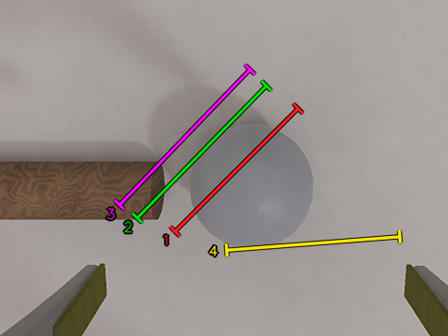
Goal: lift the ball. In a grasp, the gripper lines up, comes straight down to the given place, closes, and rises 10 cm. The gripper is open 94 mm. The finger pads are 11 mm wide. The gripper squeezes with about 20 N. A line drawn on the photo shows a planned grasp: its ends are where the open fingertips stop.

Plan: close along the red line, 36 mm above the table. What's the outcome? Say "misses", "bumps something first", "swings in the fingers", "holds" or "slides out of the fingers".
holds
